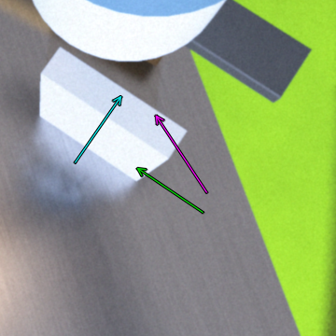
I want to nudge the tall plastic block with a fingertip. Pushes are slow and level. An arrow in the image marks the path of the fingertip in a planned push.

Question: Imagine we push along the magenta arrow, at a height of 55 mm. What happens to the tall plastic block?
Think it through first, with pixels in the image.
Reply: The push goes from (206, 192) to (156, 116).
In the image, it goes mostly up.
The center of mass is at (103, 122). Projected to the push's height, it's at (108, 112).
The push's line passes right of the center of mass.
Pushing up, right of the center of mass, turns it counterclockwise.
Answer: It slides, and turns counterclockwise by about 15° (seen from above).
